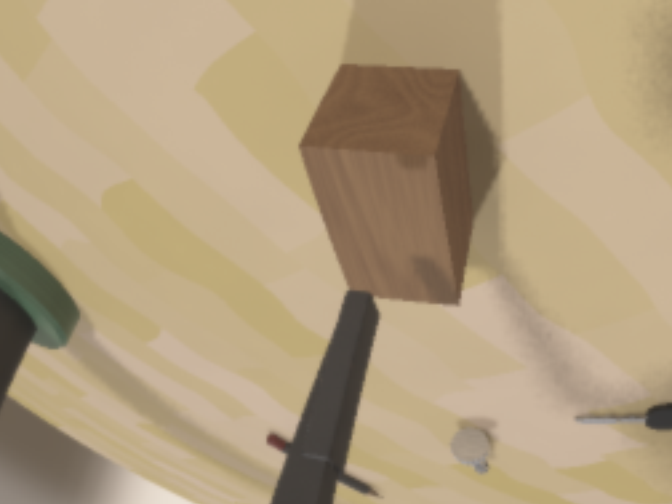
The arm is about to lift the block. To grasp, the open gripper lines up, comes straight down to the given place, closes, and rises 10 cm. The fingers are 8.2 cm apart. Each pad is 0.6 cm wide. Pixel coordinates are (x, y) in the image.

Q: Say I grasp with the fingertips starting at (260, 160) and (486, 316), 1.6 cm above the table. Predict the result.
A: A finger catches its edge, and pushes it aside.
